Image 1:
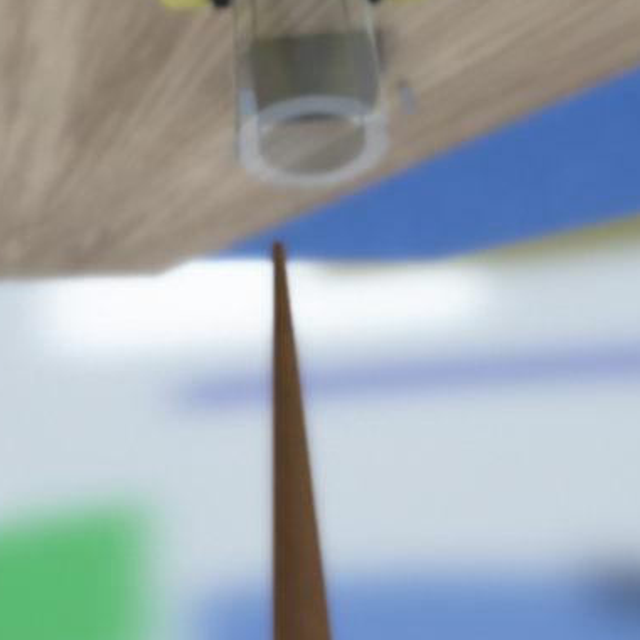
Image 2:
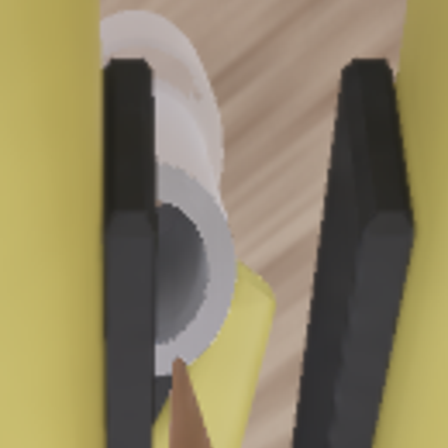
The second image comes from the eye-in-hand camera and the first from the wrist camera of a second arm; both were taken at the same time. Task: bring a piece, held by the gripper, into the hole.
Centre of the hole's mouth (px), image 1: [312, 146]
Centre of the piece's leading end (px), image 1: [278, 243]
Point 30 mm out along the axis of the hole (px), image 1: [346, 496]
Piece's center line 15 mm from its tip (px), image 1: [289, 434]
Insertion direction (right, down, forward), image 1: [-0.06, -0.90, 0.44]
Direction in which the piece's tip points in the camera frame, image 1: [-0.06, -0.90, 0.44]
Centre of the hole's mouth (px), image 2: [149, 275]
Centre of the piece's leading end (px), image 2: [179, 364]
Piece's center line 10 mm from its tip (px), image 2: [184, 403]
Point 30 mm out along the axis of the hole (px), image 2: [158, 383]
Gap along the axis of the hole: 10.8 mm
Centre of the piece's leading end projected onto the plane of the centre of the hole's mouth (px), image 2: [174, 328]
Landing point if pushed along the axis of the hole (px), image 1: [271, 135]

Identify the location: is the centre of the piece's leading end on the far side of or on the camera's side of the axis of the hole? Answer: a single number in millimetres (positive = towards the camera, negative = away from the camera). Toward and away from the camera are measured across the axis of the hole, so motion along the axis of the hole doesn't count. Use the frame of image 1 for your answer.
2.3

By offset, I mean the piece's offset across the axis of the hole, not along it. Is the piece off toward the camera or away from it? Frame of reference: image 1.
toward

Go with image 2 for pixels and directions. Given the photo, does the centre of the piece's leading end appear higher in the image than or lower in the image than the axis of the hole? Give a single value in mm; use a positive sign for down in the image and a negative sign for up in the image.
3.7
